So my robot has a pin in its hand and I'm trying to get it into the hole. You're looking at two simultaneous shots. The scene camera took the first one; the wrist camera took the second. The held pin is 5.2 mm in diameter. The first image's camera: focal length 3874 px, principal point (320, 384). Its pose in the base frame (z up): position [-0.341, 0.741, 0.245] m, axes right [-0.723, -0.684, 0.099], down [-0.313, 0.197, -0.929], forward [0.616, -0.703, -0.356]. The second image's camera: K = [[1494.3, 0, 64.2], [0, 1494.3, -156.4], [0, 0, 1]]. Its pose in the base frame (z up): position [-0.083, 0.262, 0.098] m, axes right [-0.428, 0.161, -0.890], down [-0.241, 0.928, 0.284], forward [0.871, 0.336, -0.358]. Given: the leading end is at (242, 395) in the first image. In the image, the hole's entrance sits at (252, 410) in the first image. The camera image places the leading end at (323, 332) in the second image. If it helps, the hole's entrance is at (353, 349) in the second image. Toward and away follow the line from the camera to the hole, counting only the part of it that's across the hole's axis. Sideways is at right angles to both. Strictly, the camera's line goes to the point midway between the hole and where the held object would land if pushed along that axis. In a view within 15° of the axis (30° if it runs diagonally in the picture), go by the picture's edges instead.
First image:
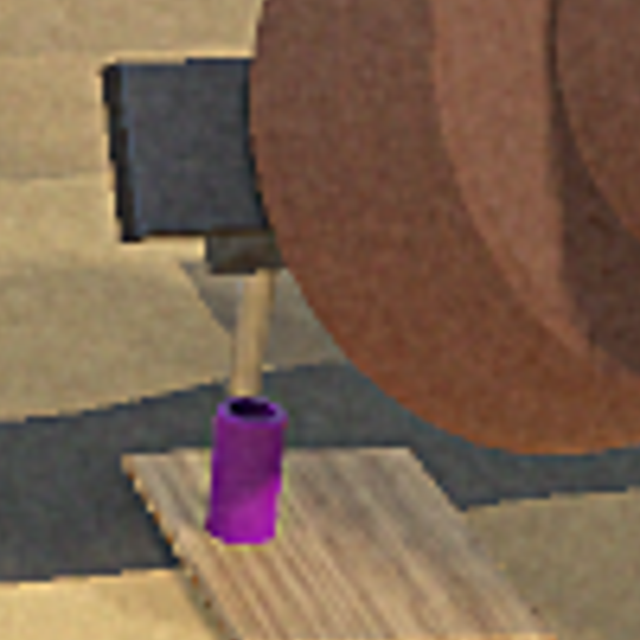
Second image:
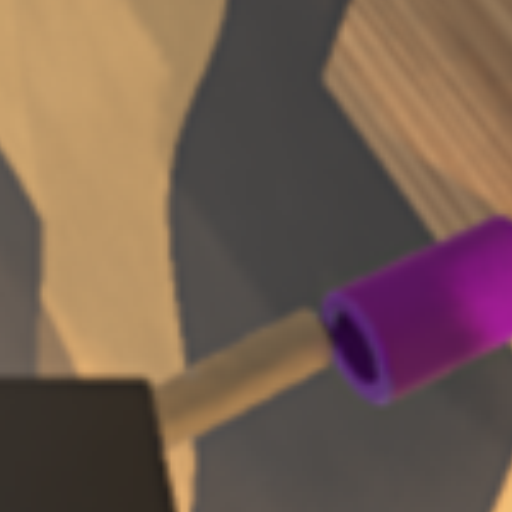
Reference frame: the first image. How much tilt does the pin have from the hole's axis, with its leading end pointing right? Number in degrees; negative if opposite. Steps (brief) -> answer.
Leading end at (242, 395)
10 mm back along its center line: (252, 332)
If it were straight, that would be at (248, 331)
The difference has a component of 3.7 px right
At about 6.91 px/mm, that's 3.7 / 6.91 = 0.5 mm
Its back end leans asin(0.5 / 10) = 3° that way, so its leading end points left
Answer: -3
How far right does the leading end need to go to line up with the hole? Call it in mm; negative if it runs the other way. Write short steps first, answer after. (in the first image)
Leading end at (242, 395), hole at (252, 410)
Gap along the axis ≈ 1.2 mm
Pushed straight in, it lands at (241, 403)
Its miss has a component of 11.8 px left
Scale that way ≈ 6.87 px/mm
Offset = 11.8 / 6.87 = 1.7 mm
Answer: 1.7
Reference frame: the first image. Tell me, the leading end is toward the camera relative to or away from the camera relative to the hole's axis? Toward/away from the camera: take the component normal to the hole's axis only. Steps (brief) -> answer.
The first image: leading end at (242, 395), hole at (252, 410)
The second image: leading end at (323, 332), hole at (353, 349)
Let g be the gap along the axis, d the offset away from the first image's camera, and s the offset to the right in the first image
s ≈ -1.7 mm
In the first image it looks 2.0 mm out along the axis: 0.93 g + 0.36 d = 2.0
In the second image it looks -2.4 mm across the axis (down is positive): -1.0 d + 0.03 s = -2.4
Solving: g = 1.2 mm, d = 2.3 mm
Answer: away
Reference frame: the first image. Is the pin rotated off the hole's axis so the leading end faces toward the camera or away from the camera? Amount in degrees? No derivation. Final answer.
away, 2 degrees
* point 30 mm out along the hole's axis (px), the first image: (271, 215)
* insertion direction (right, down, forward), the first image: [-0.10, 0.93, 0.36]
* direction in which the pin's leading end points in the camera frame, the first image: [-0.15, 0.91, 0.38]
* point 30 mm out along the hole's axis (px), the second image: (54, 497)
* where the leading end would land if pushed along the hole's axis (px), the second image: (333, 327)
